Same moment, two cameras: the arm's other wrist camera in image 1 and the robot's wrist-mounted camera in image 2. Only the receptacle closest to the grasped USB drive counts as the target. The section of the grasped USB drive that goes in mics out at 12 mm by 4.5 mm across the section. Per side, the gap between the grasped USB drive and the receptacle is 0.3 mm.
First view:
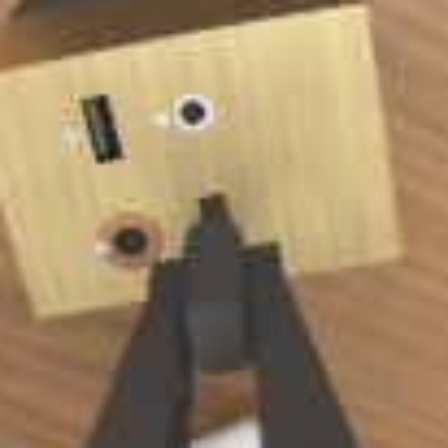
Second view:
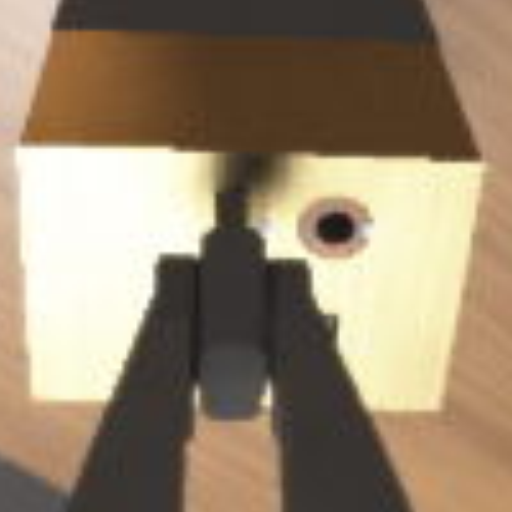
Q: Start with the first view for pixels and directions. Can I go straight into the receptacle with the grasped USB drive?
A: Yes. It's lined up and straight, so guide it straight in.
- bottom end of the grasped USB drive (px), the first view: (217, 227)
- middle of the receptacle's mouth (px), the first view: (217, 226)
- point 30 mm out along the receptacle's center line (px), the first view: (217, 307)
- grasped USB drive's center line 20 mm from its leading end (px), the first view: (217, 279)
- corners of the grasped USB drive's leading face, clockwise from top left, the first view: (199, 200), (223, 195), (236, 254), (211, 258)
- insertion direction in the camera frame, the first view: [0.02, -0.48, 0.88]
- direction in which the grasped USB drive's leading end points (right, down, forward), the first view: [0.02, -0.48, 0.88]
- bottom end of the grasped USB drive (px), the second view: (230, 224)
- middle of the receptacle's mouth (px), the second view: (230, 224)
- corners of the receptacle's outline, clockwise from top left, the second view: (215, 189), (249, 190), (245, 259), (212, 258)
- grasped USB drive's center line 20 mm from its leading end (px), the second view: (231, 298)
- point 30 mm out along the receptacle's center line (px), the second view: (232, 341)
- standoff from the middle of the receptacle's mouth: 0.2 mm
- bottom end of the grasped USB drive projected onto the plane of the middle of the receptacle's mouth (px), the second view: (230, 223)
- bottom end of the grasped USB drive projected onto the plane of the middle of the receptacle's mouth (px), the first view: (217, 227)
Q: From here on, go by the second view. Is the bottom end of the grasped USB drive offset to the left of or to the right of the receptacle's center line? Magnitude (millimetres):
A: 0.0 mm
